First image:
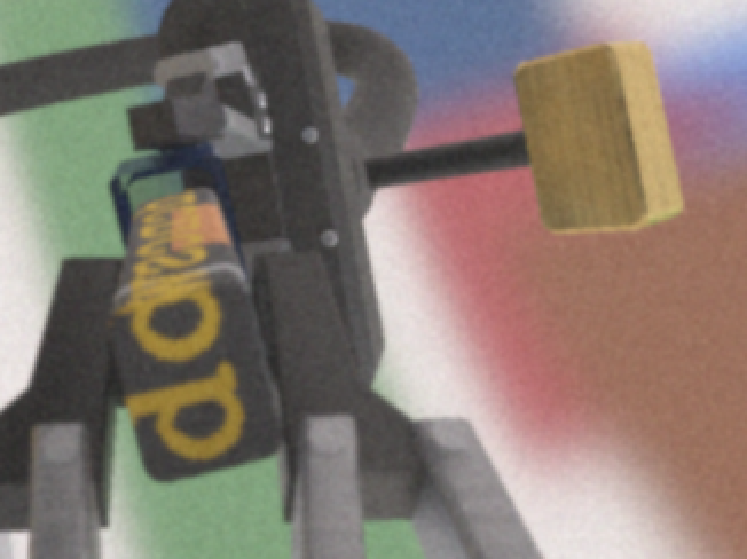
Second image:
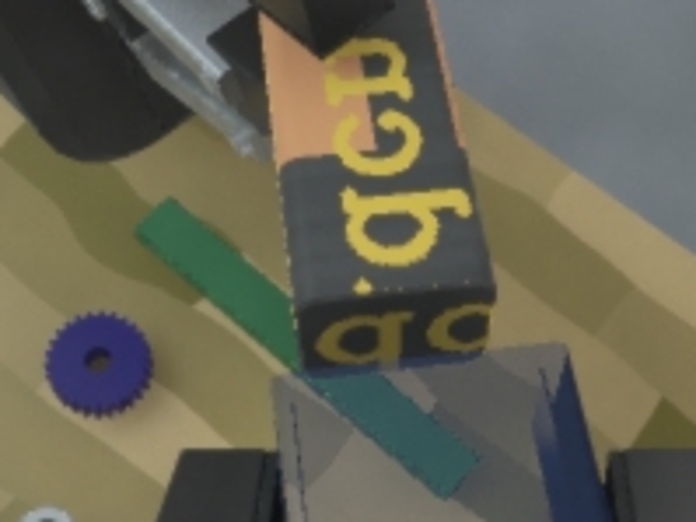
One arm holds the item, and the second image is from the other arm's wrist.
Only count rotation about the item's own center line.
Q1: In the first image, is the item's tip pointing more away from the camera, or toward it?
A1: away
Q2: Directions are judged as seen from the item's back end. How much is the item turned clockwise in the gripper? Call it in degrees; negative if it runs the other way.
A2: -12
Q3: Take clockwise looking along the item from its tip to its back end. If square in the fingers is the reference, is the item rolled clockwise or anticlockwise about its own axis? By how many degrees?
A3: clockwise, 12°
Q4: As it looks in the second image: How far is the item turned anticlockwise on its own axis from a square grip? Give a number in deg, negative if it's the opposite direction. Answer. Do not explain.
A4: -12
